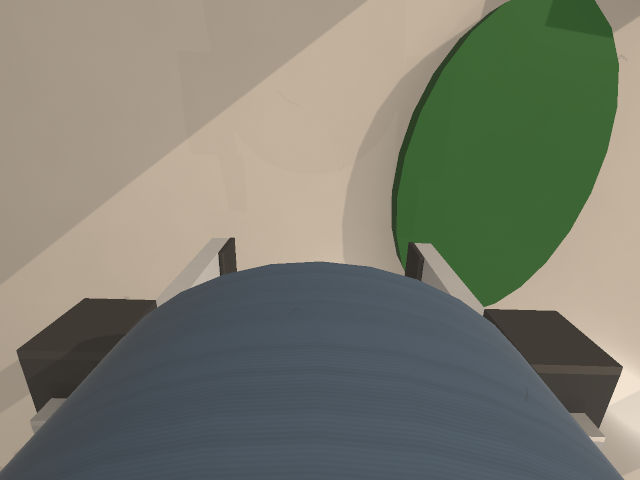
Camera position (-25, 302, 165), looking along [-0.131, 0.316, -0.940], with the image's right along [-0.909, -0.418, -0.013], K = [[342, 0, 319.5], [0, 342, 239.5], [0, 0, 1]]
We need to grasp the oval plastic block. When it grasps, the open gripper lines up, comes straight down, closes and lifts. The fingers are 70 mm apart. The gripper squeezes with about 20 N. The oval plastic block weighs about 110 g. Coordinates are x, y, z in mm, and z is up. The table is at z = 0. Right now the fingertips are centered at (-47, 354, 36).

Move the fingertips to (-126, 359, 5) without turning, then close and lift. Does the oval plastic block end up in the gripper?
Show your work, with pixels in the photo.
Open fingertips: (385, 300) and (516, 303)
Their height above the table: 5 mm
Way in: clear.
The fingers overlap it by 9 mm from their tips.
They meet a corner or a slope.
That's too steep for friction to hold.
Answer: No.

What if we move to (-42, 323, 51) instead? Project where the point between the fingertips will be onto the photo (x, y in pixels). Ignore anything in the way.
(342, 196)

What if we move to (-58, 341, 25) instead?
(355, 235)
